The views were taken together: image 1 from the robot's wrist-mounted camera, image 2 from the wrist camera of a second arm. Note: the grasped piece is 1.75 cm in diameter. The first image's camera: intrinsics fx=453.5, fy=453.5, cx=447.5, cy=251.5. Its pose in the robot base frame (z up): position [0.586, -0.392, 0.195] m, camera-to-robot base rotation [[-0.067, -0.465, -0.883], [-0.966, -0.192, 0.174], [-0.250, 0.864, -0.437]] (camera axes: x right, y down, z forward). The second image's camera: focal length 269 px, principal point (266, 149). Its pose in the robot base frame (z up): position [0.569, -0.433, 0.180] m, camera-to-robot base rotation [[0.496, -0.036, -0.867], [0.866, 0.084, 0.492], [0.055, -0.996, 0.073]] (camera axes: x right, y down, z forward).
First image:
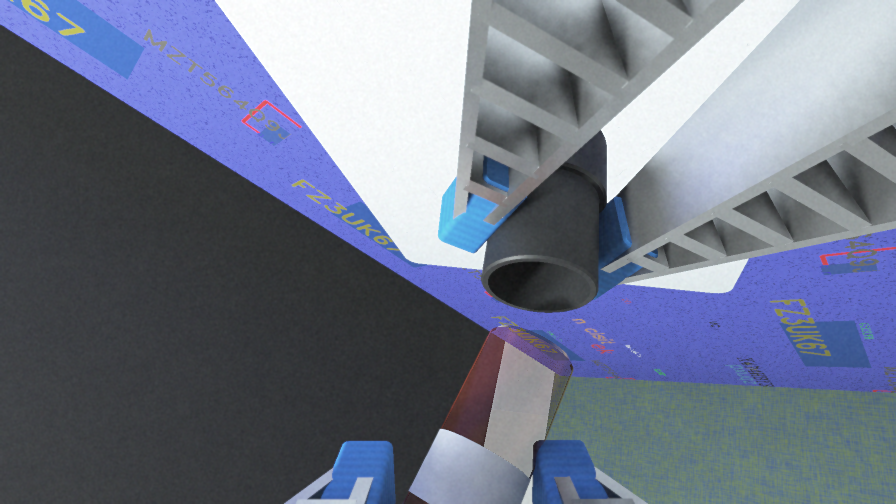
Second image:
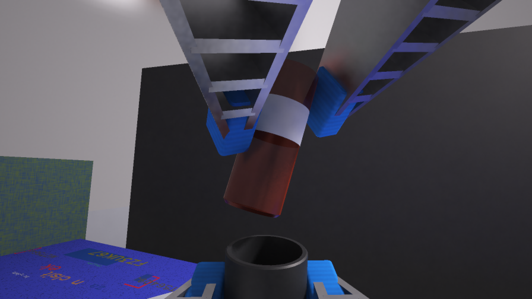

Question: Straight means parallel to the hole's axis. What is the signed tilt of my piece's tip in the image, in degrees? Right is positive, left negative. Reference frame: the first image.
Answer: 17.6°
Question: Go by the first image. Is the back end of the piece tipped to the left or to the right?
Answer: left
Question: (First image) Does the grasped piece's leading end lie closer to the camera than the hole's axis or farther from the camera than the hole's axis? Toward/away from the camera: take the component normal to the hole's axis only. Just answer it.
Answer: farther
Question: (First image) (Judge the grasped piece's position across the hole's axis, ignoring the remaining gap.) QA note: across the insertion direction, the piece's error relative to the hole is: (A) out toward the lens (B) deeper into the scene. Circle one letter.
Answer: B
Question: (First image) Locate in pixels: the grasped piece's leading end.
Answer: (531, 347)
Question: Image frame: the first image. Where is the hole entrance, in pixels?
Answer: (537, 288)
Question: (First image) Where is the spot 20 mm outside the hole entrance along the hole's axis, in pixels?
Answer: (528, 392)
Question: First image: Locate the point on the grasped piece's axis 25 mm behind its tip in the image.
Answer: (475, 472)
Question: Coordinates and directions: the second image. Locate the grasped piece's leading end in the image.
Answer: (251, 209)
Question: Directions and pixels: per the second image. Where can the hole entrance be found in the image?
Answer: (266, 248)
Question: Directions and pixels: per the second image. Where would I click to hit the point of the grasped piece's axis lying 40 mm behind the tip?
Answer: (288, 84)
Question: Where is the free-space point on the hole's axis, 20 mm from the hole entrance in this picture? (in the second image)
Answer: (268, 174)
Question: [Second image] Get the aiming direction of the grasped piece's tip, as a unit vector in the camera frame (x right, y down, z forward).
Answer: [-0.28, 0.95, -0.13]
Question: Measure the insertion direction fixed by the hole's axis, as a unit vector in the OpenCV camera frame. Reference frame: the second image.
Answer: [-0.03, 1.00, 0.04]
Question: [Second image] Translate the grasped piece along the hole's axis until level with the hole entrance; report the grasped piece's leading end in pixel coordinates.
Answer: (250, 238)
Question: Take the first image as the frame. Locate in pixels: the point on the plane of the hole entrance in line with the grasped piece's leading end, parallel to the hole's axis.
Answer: (535, 308)
